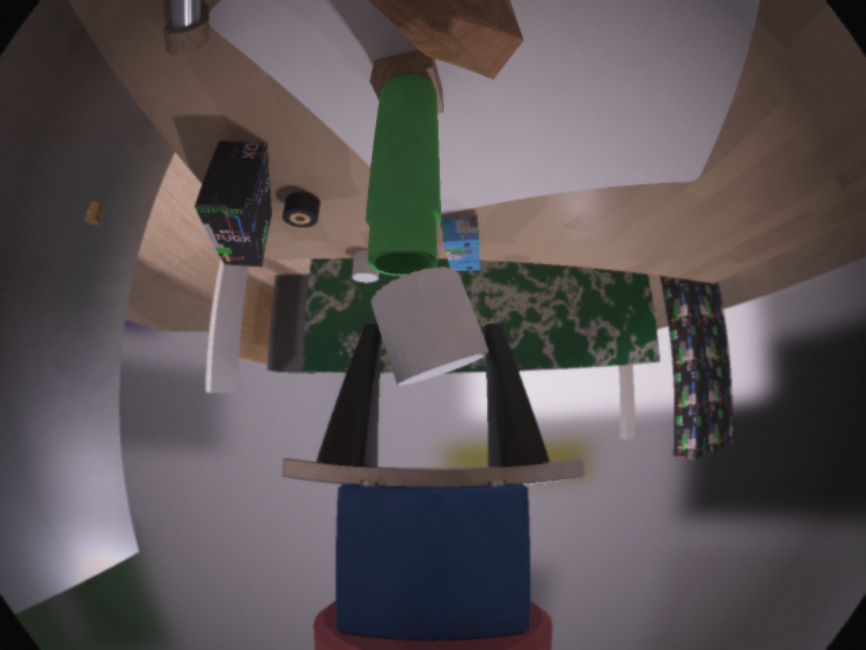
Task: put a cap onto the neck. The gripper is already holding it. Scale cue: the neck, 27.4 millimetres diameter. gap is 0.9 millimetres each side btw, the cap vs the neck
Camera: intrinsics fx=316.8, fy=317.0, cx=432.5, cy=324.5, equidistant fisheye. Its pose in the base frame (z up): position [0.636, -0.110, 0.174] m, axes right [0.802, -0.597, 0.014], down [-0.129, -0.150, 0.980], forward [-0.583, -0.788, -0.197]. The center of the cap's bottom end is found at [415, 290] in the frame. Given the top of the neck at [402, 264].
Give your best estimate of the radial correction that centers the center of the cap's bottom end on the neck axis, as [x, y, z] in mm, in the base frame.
[-4.2, 3.1, 0.0]
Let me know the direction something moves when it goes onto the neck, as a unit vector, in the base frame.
[0.00, 0.00, -1.00]
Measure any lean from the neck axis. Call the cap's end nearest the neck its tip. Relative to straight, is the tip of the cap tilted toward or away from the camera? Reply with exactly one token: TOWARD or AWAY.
AWAY
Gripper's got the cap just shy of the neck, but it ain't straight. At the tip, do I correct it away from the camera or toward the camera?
Toward
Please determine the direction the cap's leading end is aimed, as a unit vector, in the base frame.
[-0.27, 0.16, -0.95]
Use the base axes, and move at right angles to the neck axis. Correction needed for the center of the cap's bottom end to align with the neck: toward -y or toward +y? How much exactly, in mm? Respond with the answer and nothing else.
+y, 3.1 mm
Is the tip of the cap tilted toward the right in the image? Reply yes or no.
no
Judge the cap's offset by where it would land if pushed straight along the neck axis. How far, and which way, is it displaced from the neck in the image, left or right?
5.2 mm right
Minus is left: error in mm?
5.2 mm
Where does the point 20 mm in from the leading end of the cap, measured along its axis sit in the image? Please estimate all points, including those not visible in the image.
[432, 339]
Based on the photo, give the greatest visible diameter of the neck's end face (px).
68 px
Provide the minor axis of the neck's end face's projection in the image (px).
26 px
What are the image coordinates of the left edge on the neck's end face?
[368, 264]
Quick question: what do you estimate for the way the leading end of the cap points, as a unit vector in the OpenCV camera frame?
[-0.33, -0.92, 0.22]
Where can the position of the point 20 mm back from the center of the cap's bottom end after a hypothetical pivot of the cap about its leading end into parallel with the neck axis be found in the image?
[415, 342]
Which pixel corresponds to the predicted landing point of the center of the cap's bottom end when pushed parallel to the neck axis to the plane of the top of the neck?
[415, 264]
